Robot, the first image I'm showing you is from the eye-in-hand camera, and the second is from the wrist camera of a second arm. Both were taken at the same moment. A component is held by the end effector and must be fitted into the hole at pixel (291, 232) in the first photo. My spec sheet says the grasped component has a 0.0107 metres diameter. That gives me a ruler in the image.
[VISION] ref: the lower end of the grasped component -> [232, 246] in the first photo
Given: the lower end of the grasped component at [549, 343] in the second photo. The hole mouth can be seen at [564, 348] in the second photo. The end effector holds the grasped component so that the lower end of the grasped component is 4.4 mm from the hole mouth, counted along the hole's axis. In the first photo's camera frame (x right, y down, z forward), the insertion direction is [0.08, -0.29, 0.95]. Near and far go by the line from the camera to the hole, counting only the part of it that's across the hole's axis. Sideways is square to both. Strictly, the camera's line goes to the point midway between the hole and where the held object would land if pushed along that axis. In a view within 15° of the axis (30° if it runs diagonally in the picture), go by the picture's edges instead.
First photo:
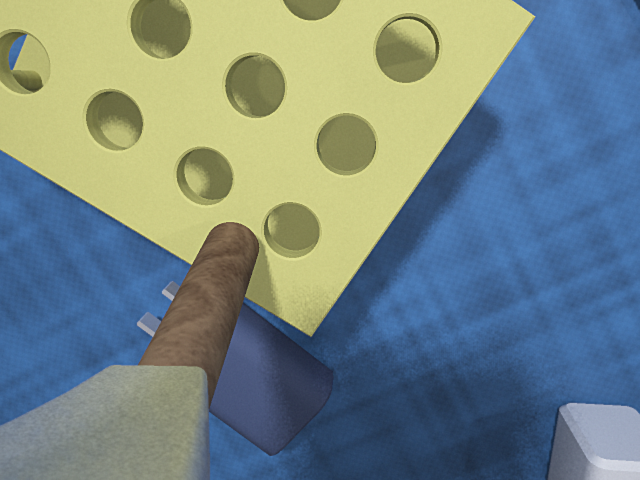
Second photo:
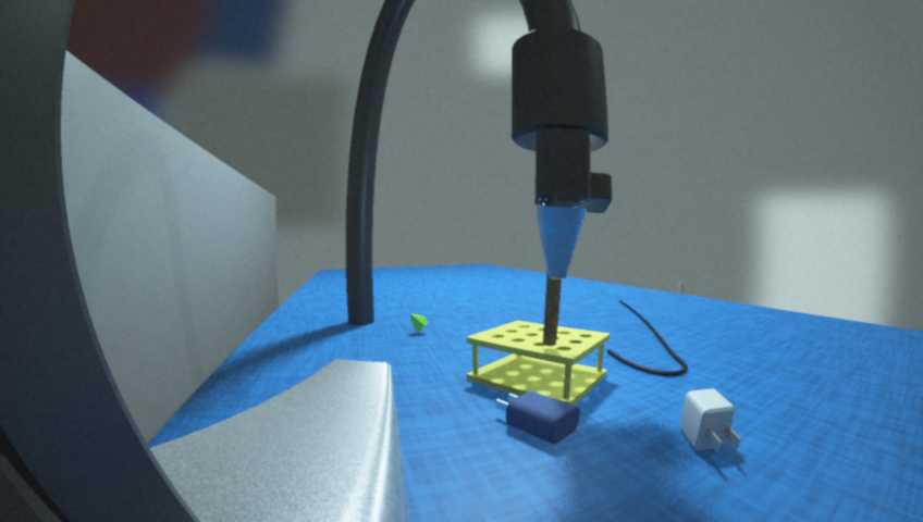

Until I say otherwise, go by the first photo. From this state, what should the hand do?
Tilt the component's tail end 6.2° to the left and 6.2° toward the viewer, pivoting on its tip. Move the component 8.6 mm to the right and 7.6 mm toward the viewer. Then push it straight in.
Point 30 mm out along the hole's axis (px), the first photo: [266, 286]
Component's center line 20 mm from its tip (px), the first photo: [210, 299]
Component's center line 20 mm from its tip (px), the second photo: [551, 318]
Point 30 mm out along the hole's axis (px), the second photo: [565, 308]
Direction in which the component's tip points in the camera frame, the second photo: [0.01, 0.98, 0.21]
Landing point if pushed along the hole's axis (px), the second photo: [549, 349]
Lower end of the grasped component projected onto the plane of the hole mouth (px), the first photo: [237, 239]
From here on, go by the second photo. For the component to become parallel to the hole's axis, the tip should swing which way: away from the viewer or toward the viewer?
Toward
